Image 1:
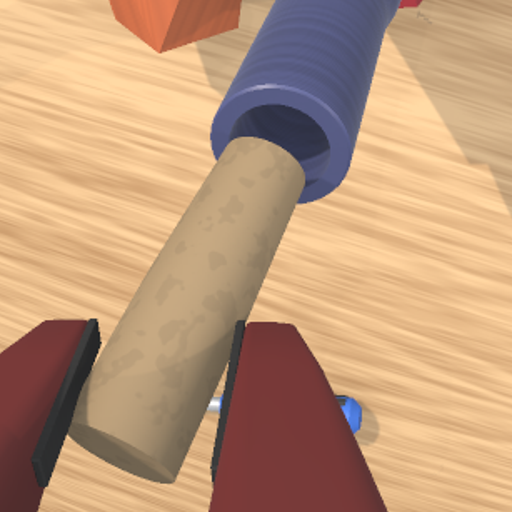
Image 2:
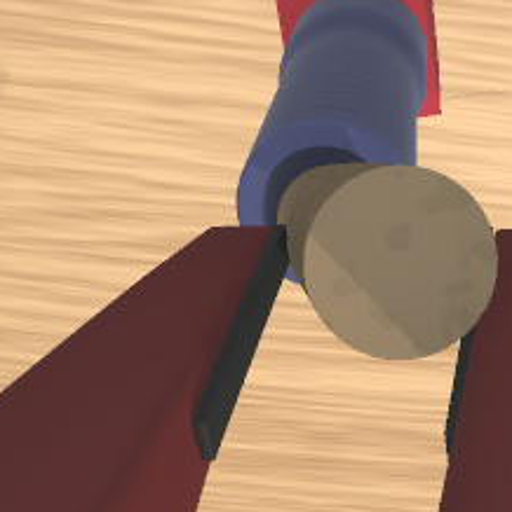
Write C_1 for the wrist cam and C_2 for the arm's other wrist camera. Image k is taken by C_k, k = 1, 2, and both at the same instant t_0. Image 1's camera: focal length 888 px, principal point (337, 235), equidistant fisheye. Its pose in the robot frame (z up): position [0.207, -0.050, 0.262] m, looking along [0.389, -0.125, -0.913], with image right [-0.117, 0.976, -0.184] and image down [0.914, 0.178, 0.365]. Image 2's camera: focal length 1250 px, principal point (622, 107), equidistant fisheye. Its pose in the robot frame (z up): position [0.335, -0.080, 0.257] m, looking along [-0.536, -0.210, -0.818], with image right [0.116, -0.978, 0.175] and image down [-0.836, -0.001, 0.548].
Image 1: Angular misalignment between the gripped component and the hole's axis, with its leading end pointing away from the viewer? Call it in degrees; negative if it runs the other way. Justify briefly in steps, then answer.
Leading end at (265, 166)
30 mm back along its center line: (171, 347)
If it were straight, that would be at (207, 316)
The difference has a component of 52.8 px away from the viewer
At about 5.42 px/mm, that's 52.8 / 5.42 = 9.7 mm
Its rear end leans asin(9.7 / 30) = 19° that way, so its leading end points toward the viewer
Final answer: -19

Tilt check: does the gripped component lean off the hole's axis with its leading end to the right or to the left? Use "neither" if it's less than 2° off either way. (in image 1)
right

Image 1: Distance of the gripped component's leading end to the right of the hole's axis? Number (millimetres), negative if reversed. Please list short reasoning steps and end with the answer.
Leading end at (265, 166), hole at (279, 148)
Gap along the axis ≈ 4.4 mm
Pushed straight in, it lands at (272, 149)
Its miss has a component of 6.7 px to the left
Scale that way ≈ 6.94 px/mm
Offset = 6.7 / 6.94 = 1.0 mm
Final answer: -1.0
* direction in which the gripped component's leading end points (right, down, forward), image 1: [0.35, -0.78, 0.52]
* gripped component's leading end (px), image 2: (331, 219)
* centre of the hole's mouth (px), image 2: (325, 207)
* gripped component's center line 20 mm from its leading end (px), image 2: (356, 235)
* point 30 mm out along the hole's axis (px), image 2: (302, 320)
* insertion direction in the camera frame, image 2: [-0.15, -0.27, 0.95]
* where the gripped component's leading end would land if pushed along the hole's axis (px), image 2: (334, 205)

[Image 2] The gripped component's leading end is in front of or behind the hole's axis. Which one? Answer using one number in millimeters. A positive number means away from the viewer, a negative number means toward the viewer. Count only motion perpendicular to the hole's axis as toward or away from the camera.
-0.5

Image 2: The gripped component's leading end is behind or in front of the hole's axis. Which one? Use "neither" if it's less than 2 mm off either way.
neither
